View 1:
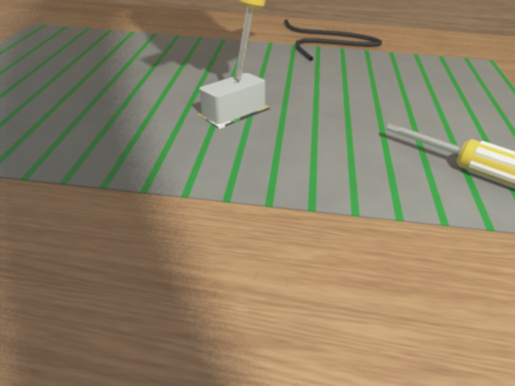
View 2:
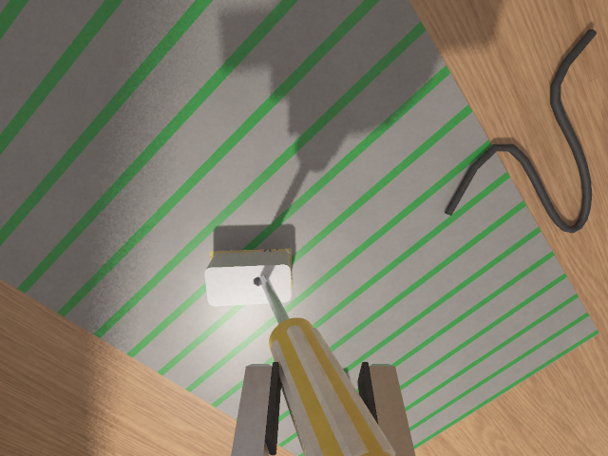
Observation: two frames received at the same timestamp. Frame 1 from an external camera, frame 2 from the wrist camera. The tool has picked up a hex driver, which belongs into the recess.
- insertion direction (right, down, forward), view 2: [-0.10, -0.31, 0.95]
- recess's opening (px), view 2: x=258, y=281
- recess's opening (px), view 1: x=236, y=81
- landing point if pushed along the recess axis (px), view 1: x=238, y=80
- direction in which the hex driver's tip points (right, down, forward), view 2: [-0.35, -0.31, 0.89]
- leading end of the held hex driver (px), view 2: x=263, y=279
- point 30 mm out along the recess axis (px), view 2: x=254, y=305
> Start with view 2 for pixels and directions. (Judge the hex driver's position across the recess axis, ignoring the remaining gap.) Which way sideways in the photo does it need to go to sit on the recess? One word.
left
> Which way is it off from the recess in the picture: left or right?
Right
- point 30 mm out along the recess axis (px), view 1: x=234, y=47
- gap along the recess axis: 0.7 mm
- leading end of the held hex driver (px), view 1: x=238, y=79
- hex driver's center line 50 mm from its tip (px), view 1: x=248, y=20
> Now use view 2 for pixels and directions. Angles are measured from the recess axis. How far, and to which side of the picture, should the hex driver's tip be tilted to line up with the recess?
14° to the right
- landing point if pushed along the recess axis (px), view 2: x=263, y=278
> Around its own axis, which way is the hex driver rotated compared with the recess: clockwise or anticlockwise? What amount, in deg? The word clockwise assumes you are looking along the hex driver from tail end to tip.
Can't tell exactly from this view: somewhere between 25° clockwise and 3° anticlockwise. A closer look or another angle would help.
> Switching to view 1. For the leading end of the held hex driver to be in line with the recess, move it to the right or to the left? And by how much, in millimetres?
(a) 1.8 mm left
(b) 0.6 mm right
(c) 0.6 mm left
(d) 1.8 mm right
a
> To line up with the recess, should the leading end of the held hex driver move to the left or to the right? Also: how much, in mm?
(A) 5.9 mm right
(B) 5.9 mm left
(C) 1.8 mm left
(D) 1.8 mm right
C
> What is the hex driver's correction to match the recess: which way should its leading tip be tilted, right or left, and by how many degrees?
Right, 12 degrees
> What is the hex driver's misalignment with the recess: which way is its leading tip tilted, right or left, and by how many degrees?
Left, 12 degrees
